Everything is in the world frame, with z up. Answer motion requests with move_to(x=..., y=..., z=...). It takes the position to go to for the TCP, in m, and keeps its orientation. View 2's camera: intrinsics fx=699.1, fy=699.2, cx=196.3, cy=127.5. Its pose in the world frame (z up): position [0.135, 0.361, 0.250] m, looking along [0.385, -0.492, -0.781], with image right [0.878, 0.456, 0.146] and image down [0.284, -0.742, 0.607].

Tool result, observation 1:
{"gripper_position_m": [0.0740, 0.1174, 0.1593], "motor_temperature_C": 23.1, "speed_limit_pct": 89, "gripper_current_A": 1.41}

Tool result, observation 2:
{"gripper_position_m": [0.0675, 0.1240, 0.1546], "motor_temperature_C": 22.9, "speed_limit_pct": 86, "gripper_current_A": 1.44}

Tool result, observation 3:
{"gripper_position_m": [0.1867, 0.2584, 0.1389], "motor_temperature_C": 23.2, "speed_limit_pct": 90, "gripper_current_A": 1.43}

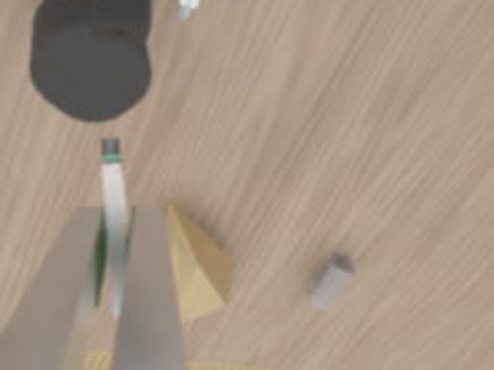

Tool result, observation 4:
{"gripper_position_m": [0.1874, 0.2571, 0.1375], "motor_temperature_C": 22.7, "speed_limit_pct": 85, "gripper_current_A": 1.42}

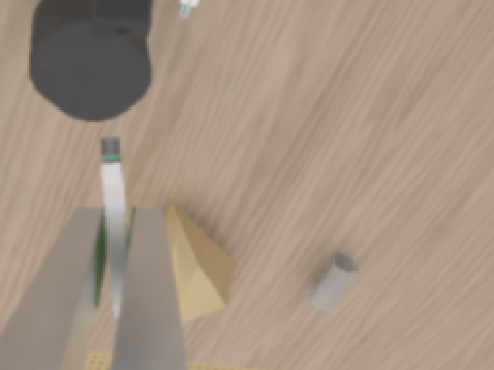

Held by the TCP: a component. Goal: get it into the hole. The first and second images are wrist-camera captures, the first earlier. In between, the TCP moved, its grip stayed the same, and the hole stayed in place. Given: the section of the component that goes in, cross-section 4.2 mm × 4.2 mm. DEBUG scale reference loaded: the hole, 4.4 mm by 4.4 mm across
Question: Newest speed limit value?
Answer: 85%

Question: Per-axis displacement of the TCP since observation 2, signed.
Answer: [0.1199, 0.1331, -0.0171]
